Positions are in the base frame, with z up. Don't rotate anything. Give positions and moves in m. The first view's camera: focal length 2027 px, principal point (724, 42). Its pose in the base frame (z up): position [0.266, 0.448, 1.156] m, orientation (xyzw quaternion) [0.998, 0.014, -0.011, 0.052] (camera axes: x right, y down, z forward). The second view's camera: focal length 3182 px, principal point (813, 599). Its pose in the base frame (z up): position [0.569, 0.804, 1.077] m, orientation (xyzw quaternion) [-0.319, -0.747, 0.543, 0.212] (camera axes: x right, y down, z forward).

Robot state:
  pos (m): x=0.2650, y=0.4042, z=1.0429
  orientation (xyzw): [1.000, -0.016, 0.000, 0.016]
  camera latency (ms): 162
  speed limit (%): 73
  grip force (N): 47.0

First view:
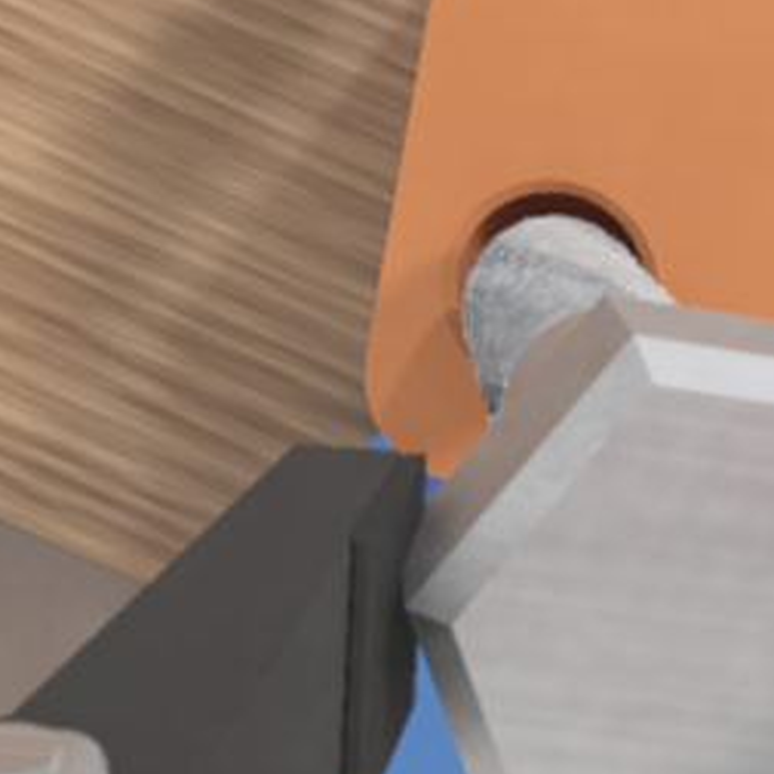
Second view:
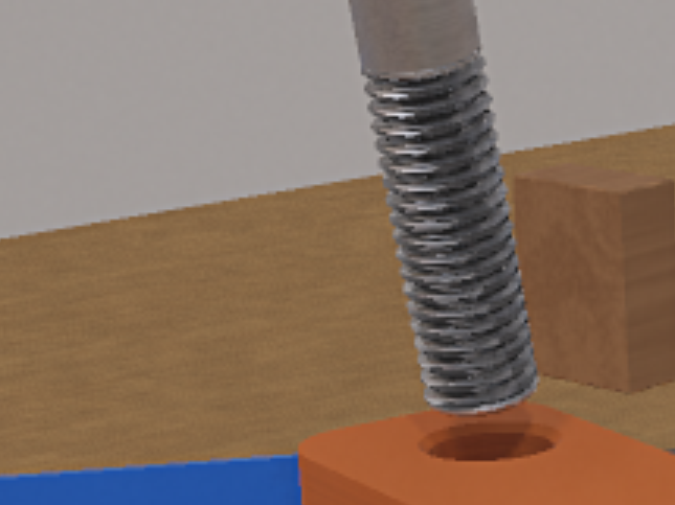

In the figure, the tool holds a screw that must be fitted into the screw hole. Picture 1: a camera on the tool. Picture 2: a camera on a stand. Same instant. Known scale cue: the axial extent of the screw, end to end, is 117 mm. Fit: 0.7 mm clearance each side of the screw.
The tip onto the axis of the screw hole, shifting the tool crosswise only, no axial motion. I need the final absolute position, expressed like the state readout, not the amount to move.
x=0.2637, y=0.4040, z=1.0429
